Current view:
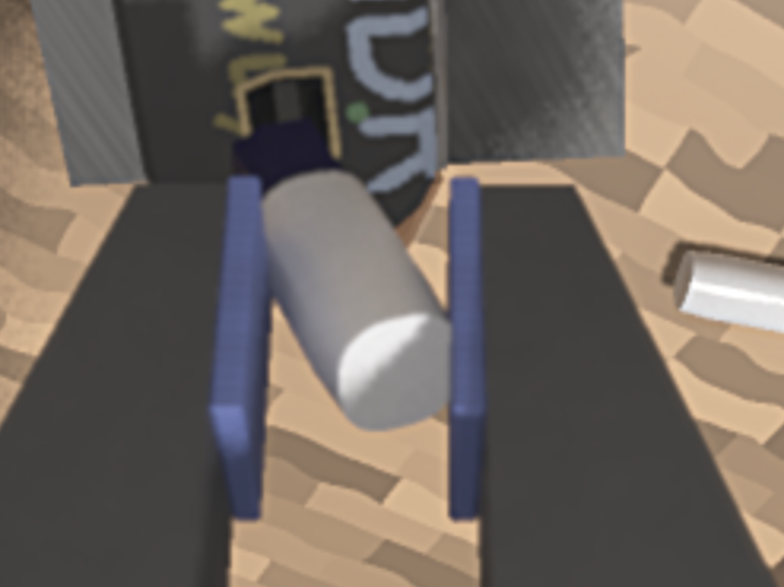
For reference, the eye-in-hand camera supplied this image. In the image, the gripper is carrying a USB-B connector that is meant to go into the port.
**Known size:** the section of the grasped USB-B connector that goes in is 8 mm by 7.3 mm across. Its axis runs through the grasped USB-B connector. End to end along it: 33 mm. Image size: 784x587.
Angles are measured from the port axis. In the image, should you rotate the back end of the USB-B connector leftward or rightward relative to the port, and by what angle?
Leftward, 21°
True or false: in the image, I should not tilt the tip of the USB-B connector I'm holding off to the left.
True
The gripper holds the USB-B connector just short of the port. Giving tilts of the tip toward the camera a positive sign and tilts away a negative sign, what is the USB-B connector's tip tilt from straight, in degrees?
-6°
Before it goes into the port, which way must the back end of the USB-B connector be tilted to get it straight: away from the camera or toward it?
The back end must be tilted 6° away from the camera.
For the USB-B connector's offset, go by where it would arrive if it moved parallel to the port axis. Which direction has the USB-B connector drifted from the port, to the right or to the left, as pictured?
It has drifted to the left.
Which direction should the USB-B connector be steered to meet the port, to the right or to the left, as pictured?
It should be steered to the right.
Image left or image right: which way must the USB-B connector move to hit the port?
Image right
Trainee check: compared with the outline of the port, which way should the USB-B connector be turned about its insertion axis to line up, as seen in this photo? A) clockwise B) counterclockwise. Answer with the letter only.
B
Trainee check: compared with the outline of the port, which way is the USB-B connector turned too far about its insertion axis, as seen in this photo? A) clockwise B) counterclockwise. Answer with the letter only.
A
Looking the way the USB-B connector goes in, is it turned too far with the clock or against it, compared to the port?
With it
